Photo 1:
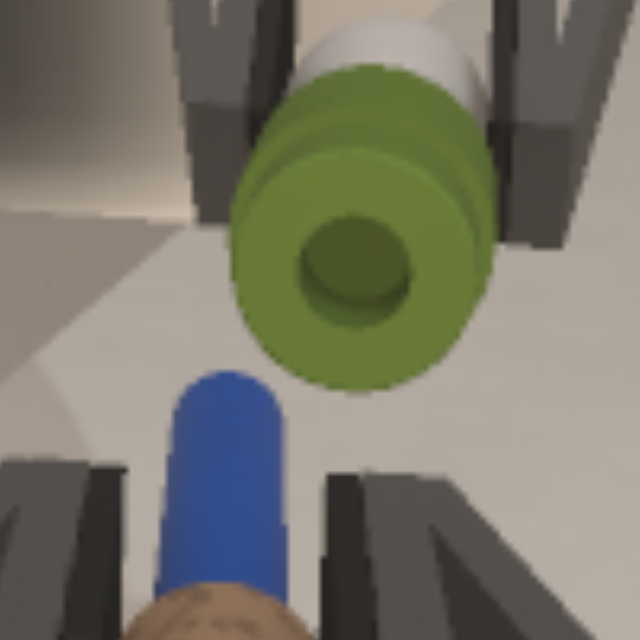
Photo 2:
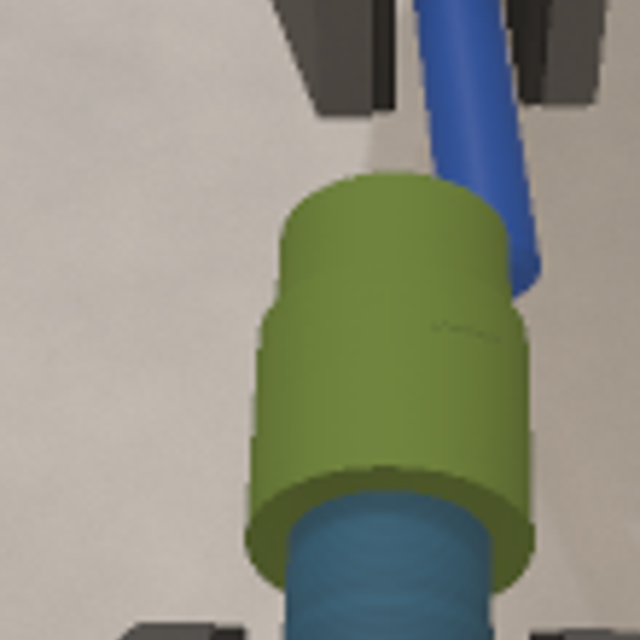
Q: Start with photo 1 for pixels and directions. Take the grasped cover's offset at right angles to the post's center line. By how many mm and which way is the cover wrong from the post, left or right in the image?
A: 8 mm right
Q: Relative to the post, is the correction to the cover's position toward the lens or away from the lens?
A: Away from the lens
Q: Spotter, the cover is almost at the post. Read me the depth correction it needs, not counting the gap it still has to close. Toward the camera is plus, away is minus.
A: -8 mm
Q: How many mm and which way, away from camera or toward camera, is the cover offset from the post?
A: 8 mm toward the camera.
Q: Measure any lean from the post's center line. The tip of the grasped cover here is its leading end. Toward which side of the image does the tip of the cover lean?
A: Left
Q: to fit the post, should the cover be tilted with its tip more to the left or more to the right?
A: right
